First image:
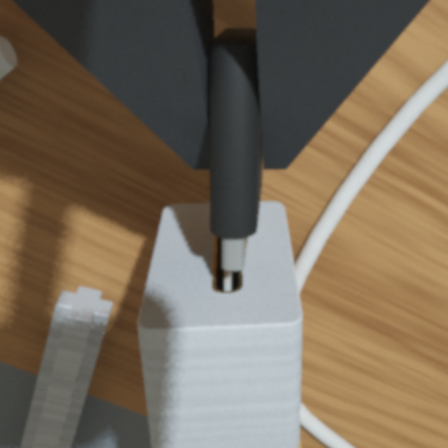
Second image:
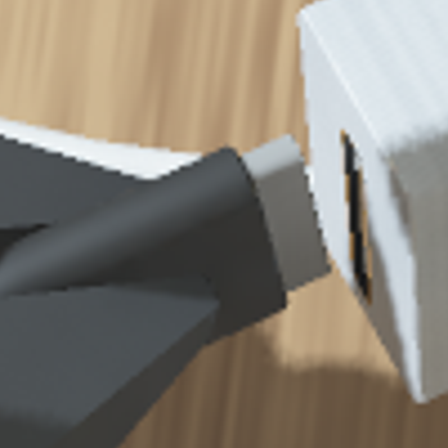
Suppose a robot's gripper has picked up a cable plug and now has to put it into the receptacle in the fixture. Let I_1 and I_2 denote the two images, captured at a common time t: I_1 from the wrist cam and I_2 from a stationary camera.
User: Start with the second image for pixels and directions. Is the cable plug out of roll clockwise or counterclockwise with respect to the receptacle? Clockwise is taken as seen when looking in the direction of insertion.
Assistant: Clockwise

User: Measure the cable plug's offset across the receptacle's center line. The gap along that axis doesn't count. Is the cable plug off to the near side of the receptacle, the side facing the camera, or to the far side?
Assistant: near

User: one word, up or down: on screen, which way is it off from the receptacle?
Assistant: up

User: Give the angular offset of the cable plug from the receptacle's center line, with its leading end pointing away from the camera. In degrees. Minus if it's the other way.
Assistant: -6

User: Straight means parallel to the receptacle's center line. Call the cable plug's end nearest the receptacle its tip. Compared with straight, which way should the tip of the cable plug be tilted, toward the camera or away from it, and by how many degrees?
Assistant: Away from the camera, 6°
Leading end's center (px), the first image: [238, 235]
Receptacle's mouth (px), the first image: [228, 247]
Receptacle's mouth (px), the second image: [357, 219]
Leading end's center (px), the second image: [312, 204]
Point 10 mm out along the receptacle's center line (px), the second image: [287, 249]
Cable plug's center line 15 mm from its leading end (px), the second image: [206, 253]
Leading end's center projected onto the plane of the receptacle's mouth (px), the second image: [347, 189]
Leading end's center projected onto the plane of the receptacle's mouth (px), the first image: [239, 254]
